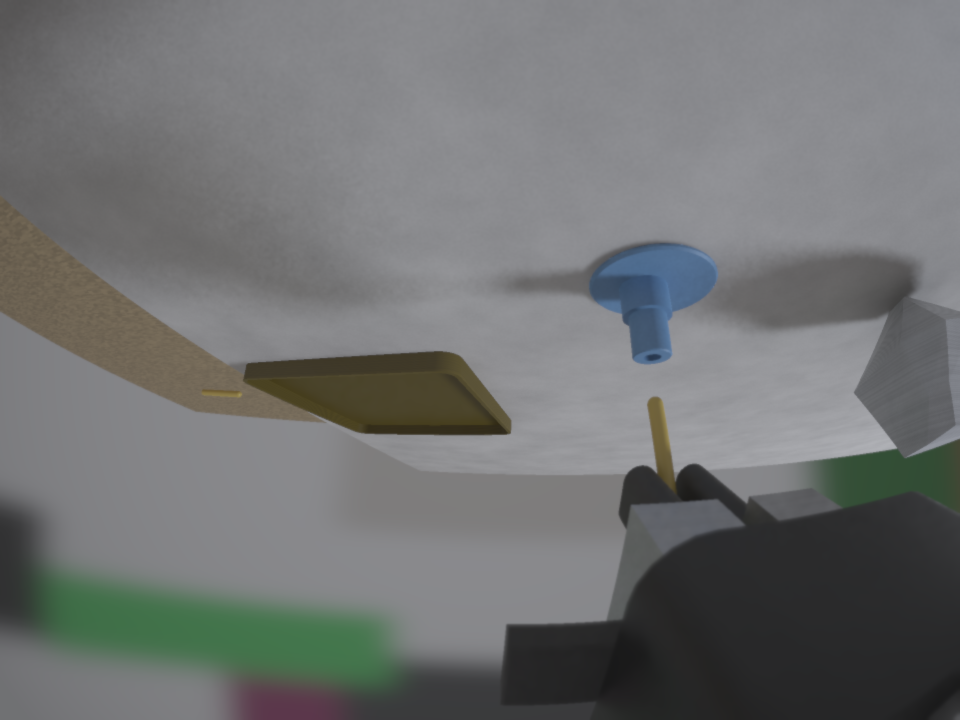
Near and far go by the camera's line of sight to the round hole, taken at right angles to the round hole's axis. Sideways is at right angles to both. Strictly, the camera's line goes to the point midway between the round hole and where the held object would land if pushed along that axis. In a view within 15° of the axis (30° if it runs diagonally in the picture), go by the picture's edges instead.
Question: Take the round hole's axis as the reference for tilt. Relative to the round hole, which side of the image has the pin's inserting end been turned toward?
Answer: Left
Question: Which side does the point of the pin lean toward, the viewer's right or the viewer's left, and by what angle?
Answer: The viewer's left, 5.3°
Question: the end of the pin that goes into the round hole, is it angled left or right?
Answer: left
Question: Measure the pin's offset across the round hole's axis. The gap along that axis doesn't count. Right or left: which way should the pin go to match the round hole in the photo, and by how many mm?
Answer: Right, 1 mm
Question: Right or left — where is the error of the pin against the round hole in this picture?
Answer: Left
